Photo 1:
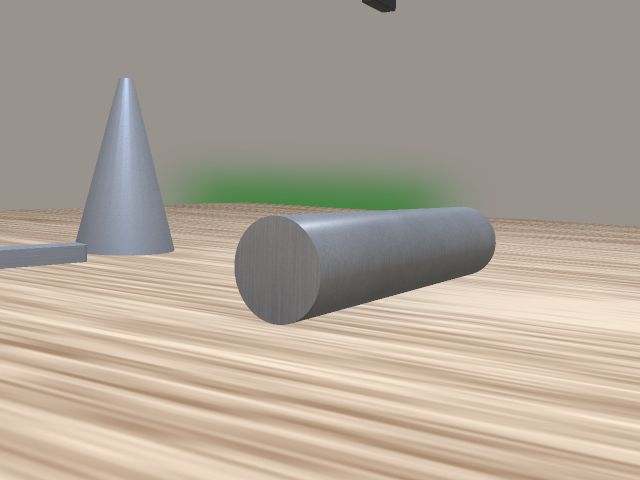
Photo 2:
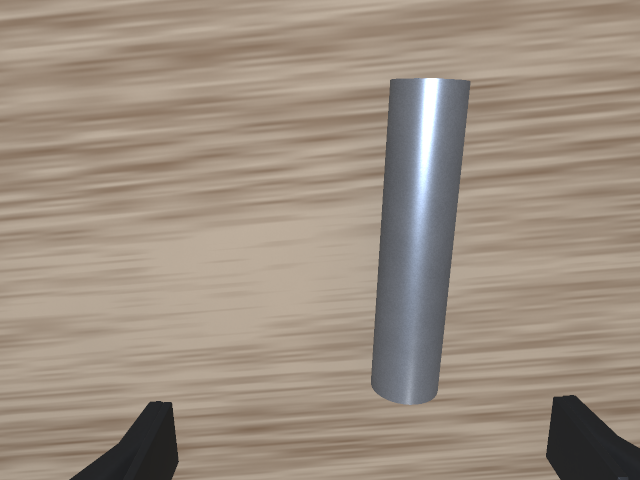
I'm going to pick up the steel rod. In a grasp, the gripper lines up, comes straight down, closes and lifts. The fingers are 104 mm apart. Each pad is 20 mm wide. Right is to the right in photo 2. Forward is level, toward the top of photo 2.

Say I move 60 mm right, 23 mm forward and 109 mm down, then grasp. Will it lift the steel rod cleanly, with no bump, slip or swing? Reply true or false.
true

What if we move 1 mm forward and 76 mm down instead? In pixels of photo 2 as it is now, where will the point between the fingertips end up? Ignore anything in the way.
[347, 313]

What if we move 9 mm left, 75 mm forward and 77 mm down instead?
[326, 136]

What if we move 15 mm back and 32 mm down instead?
[353, 407]
